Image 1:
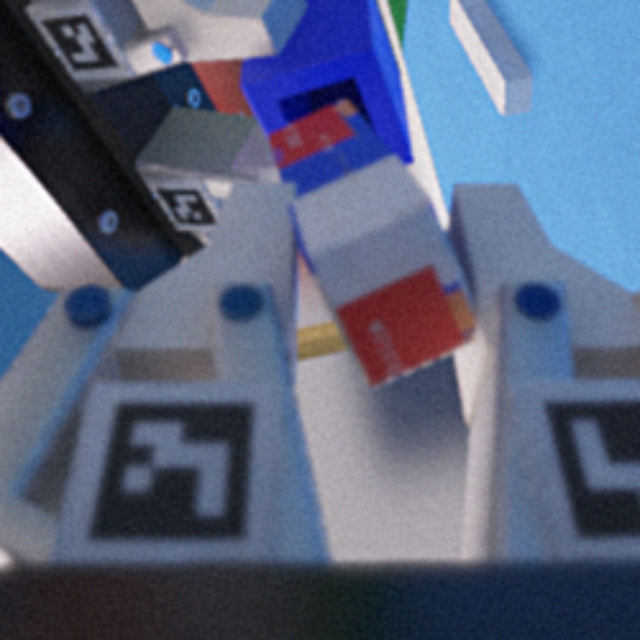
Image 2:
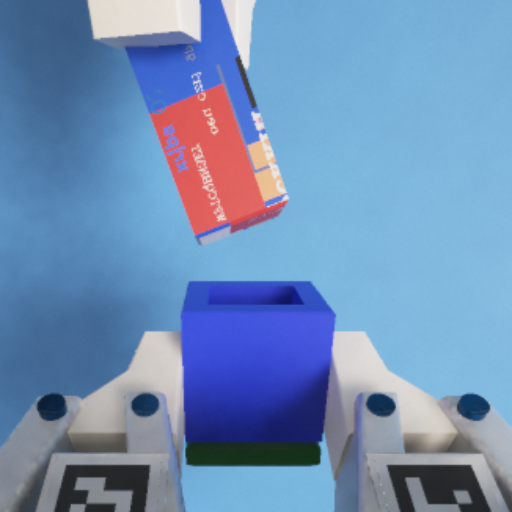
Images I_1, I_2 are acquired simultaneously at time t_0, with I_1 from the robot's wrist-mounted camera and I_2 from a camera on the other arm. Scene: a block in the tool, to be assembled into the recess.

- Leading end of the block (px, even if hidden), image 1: [327, 163]
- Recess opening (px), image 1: [331, 127]
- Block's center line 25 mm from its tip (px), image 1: [352, 210]
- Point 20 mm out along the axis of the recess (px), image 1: [333, 202]
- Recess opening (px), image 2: [253, 294]
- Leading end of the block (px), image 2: [241, 226]
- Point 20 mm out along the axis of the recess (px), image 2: [257, 188]
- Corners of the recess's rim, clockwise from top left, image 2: [209, 285], [293, 285], [304, 304], [208, 304]
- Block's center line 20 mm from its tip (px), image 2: [203, 121]
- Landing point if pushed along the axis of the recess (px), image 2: [239, 294]
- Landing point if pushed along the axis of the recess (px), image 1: [326, 115]
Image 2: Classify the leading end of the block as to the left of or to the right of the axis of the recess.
Left
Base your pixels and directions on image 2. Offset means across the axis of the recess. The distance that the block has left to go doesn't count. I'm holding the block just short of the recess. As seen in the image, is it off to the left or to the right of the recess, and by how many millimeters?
To the left, 2.8 mm
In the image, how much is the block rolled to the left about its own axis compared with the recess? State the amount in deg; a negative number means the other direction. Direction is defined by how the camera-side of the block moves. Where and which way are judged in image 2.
-2
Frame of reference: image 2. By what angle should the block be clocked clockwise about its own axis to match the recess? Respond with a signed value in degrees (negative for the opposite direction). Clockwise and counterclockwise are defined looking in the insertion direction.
2
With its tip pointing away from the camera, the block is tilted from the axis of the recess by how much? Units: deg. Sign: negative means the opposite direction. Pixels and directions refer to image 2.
-15
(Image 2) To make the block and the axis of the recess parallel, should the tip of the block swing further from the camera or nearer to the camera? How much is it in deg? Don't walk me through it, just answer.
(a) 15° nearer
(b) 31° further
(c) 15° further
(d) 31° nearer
c
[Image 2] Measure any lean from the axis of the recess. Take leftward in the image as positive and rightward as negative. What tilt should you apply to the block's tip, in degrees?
22°
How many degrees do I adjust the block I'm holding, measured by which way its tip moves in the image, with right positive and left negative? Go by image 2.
-22°
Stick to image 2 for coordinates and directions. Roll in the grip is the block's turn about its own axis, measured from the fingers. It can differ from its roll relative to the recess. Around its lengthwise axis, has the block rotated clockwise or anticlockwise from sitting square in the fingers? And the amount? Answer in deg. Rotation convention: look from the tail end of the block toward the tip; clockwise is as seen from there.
23° anticlockwise
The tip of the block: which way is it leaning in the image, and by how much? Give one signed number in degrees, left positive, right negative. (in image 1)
8°
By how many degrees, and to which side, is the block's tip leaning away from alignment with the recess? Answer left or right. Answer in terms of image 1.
8 degrees, left
